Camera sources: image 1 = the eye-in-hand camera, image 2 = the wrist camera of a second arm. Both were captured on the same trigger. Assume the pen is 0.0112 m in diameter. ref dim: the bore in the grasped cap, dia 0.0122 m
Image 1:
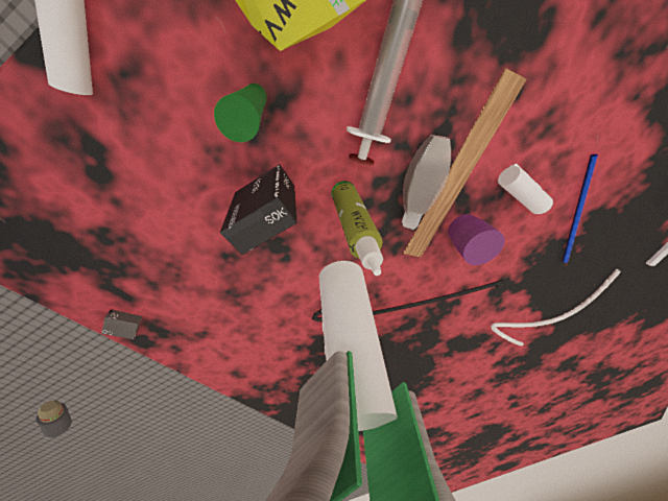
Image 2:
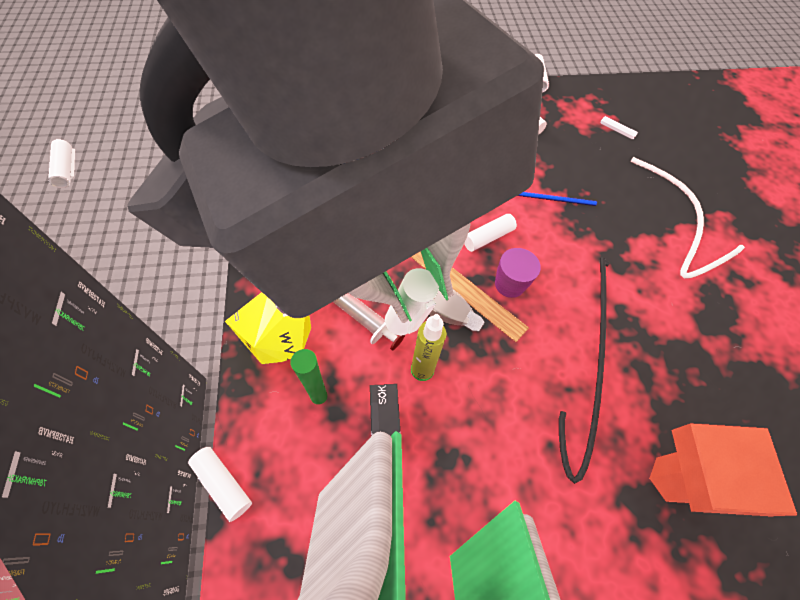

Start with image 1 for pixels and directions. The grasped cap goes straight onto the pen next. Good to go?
Not yet. Tilt the grasped cap's rear end 5° right and 9° towards the camera, pivoting on its leading end. Move the grasped cap 1.4 cm right and 2.0 cm away from the camera. Then guide it straight on.
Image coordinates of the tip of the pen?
(377, 272)
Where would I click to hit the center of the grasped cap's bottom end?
(340, 275)
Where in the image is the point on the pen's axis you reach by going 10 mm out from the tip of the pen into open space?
(383, 287)
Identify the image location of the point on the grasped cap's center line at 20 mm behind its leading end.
(349, 324)
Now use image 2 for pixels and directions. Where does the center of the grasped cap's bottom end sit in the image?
(399, 321)
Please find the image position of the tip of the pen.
(436, 316)
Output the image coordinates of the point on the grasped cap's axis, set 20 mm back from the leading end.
(407, 307)
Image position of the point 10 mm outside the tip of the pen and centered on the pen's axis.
(438, 308)
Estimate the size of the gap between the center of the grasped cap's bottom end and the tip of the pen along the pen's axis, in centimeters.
1.8
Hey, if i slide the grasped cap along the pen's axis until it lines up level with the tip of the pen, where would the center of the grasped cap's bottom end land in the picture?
(398, 334)
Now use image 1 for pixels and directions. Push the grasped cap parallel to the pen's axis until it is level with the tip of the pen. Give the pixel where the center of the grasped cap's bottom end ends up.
(334, 248)
